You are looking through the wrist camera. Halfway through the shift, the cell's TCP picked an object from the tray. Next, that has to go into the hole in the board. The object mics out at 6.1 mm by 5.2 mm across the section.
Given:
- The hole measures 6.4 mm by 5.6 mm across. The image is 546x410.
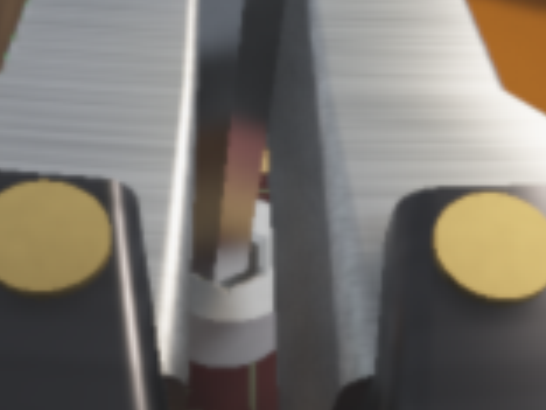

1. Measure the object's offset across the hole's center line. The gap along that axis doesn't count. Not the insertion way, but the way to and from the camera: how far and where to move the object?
1.7 mm farther from the camera
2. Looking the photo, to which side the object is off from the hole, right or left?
Left
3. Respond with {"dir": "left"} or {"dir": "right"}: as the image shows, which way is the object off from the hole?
{"dir": "left"}
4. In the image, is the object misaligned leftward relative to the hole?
Yes
